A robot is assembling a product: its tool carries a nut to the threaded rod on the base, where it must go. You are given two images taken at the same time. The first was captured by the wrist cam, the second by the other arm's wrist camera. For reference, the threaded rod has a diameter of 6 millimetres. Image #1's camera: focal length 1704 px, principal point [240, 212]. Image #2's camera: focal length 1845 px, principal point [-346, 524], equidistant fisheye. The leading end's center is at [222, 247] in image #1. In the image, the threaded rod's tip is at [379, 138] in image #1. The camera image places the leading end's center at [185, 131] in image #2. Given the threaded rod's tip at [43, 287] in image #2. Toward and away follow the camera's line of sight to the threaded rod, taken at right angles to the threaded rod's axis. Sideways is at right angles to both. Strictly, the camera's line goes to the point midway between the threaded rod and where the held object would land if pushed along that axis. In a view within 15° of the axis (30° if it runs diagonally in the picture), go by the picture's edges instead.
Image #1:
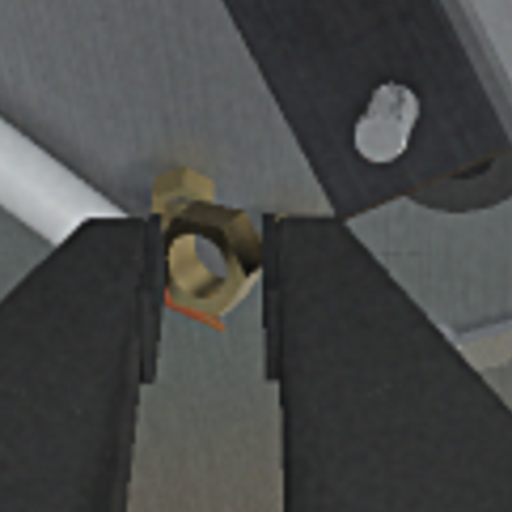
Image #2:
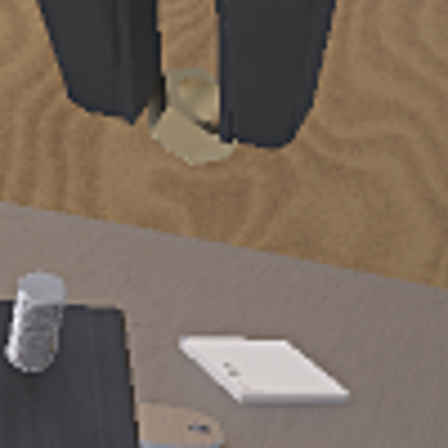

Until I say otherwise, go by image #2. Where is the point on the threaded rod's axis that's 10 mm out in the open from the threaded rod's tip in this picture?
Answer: [55, 224]
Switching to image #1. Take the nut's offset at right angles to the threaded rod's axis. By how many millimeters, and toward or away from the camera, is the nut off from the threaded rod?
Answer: 8.1 mm away from the camera.
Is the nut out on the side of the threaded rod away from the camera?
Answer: Yes
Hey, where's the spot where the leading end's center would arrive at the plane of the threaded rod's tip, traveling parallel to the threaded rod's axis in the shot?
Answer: [276, 158]
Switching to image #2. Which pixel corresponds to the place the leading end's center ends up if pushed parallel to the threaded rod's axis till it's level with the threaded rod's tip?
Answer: [142, 310]
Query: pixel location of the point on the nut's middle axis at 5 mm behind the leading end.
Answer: [205, 100]
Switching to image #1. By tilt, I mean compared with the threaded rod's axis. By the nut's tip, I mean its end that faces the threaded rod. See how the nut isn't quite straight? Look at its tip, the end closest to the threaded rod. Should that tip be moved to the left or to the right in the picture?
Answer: Left
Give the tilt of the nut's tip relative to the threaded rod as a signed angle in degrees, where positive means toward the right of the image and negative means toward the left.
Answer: +14°
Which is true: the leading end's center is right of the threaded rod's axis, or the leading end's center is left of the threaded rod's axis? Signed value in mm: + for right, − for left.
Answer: -9.4
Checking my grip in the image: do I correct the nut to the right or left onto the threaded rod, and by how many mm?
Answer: Right, 9.4 mm
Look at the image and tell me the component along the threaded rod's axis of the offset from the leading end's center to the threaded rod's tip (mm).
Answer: 27.4 mm
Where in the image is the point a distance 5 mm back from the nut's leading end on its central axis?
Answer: [197, 266]
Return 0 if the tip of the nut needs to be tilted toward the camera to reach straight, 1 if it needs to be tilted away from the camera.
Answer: 1
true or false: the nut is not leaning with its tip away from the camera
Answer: true
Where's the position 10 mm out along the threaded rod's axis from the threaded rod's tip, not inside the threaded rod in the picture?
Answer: [365, 168]
